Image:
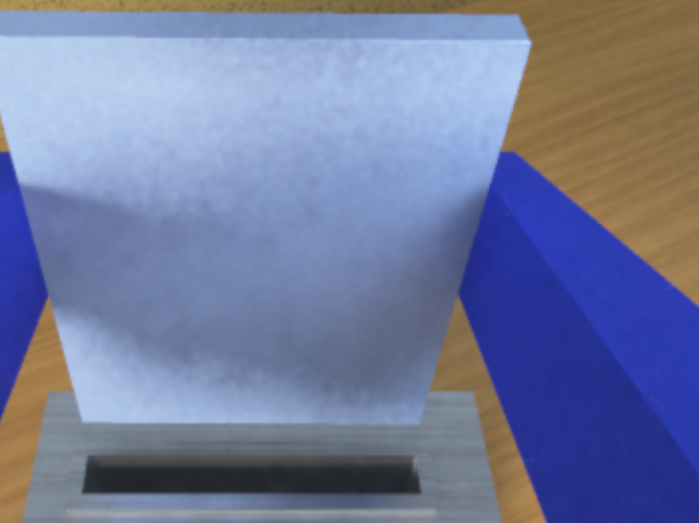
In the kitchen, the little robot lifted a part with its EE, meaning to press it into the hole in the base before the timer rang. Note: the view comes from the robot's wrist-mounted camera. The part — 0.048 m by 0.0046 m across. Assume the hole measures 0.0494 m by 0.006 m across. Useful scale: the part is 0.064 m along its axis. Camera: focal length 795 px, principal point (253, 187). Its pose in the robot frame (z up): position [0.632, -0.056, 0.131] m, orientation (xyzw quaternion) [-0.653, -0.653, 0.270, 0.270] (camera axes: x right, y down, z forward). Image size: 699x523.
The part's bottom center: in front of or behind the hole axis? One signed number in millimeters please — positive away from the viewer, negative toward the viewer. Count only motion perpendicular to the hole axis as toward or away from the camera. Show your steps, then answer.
Bottom at (251, 409), hole at (251, 474)
Gap along the axis ≈ 9.0 mm
Pushed straight in, it lands at (251, 439)
Its miss has a component of 35.0 px away from the viewer
Scale that way ≈ 6.3 px/mm
Offset = 35.0 / 6.3 = 5.6 mm
=> 5.6
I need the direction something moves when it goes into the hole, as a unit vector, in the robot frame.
[0.00, 0.00, -1.00]
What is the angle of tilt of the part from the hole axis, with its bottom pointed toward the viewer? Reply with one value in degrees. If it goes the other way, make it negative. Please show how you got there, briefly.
Bottom at (251, 409)
50 mm back along its center line: (254, 147)
If it were straight, that would be at (250, 156)
The difference has a component of 8.6 px away from the viewer
At about 6.71 px/mm, that's 8.6 / 6.71 = 1.3 mm
Its upper end leans asin(1.3 / 50) = 1° that way, so its bottom points toward the viewer
=> 1
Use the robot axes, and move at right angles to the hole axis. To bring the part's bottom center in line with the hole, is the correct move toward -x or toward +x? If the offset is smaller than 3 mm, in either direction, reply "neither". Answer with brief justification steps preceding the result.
Move to the right ≈ 0.0 mm, along [-0.01, 1.00, 0.00]
Move away from the viewer ≈ -5.6 mm, along [-1.00, -0.01, 0.00]
x: 0.0 × -0.01 + -5.6 × -1.0 = 5.6 mm
=> +x
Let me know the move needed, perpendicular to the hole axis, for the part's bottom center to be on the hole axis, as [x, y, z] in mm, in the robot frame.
[5.6, 0.0, 0.0]
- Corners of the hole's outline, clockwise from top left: (87, 455), (415, 455), (421, 494), (81, 494)
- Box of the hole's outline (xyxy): [81, 455, 421, 494]
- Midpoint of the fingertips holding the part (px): (253, 210)
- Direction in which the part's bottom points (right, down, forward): [-0.01, 0.72, 0.69]
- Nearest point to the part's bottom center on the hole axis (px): (251, 445)
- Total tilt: 2°
